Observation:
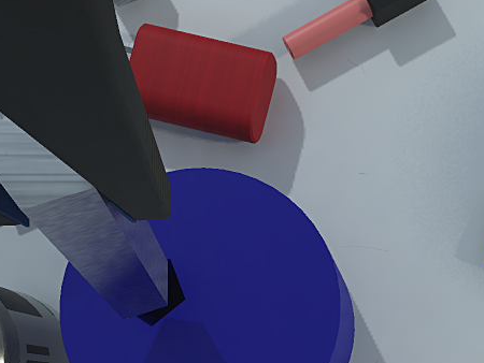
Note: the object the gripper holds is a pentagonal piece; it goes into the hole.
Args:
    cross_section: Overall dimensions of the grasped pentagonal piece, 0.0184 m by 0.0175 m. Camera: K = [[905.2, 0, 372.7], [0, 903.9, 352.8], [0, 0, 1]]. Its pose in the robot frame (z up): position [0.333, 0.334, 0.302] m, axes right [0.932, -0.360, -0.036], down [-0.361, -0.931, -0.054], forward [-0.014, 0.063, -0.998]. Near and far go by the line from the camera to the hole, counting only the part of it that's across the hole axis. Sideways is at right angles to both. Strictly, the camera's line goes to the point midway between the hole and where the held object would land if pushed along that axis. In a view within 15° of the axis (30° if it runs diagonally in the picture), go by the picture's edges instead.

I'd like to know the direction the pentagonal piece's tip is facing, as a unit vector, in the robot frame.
[-0.16, -0.03, -0.99]
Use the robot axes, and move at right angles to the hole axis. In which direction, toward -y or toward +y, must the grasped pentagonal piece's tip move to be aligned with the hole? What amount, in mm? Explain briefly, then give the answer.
Move toward the bottom of the picture ≈ 0.0 mm, along [-0.71, -0.71, 0.00]
Move further from the camera ≈ 0.0 mm, along [-0.71, 0.71, 0.00]
y: 0.0 × -0.71 + 0.0 × 0.71 = 0.0 mm
Answer: 0.0 mm
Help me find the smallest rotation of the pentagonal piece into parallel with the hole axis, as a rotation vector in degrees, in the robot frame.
[2, -9, 0]
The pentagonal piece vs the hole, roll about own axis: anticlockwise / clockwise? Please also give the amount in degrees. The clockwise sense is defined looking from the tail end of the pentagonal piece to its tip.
Clockwise, 19 deg
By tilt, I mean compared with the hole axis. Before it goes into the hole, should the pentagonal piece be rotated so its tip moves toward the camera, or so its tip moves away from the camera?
It should be rotated so its tip moves toward the camera.
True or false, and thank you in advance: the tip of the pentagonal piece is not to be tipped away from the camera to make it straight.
True
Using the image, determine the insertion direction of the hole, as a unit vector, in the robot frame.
[0.00, 0.00, -1.00]
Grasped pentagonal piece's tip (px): x=136, y=283
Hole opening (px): x=150, y=289
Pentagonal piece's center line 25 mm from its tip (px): x=118, y=259
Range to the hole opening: 24.7 cm
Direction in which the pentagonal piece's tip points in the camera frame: [-0.10, 0.14, 0.98]
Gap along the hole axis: 12.5 mm
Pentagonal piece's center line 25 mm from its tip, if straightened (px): x=102, y=269
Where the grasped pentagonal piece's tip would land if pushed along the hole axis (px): x=150, y=289
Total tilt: 9 deg
